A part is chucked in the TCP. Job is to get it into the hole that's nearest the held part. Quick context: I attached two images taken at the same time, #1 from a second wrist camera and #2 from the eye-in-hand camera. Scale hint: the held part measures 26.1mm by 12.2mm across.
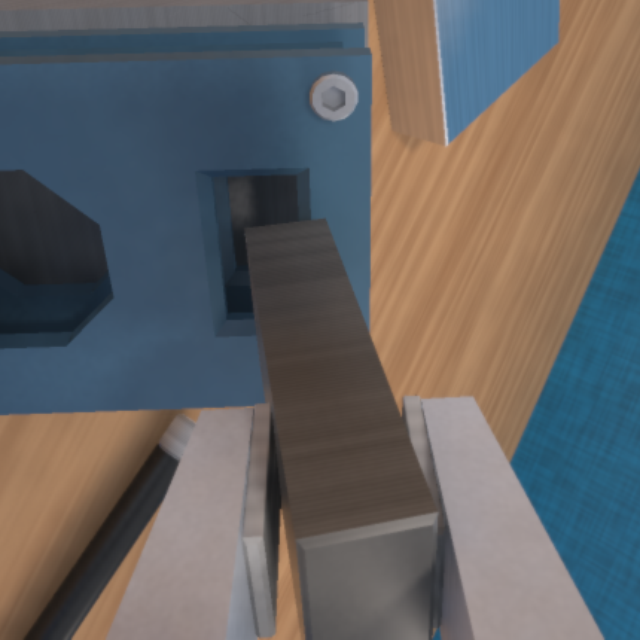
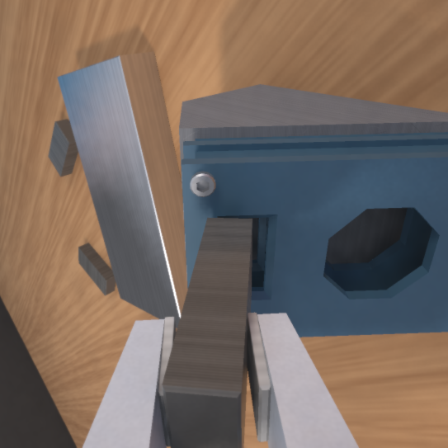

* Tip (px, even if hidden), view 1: [290, 293]
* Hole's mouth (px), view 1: [258, 257]
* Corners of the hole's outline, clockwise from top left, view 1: [209, 182], [296, 180], [303, 324], [225, 327]
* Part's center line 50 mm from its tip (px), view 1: [361, 583]
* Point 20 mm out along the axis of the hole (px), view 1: [249, 335]
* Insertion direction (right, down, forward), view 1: [-0.03, -0.47, 0.88]
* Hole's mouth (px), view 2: [245, 260]
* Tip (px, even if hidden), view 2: [230, 257]
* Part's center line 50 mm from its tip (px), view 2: [207, 419]
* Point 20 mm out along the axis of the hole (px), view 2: [254, 306]
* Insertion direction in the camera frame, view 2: [-0.03, -0.47, 0.88]
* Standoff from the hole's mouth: 4 mm
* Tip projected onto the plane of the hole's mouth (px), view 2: [229, 249]
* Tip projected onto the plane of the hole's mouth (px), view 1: [291, 279]
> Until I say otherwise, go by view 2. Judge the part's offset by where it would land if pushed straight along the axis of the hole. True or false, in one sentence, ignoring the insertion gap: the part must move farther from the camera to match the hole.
True, it must move farther from the camera.
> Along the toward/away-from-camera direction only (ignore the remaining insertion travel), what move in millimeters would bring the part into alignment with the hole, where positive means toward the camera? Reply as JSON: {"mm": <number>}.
{"mm": -5}
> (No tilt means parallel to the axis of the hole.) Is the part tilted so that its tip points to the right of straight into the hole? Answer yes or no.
yes
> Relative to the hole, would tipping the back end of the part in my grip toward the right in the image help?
Yes
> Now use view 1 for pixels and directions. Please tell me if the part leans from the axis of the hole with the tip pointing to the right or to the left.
Left
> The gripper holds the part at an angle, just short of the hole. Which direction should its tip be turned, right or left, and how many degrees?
Right, 9 degrees
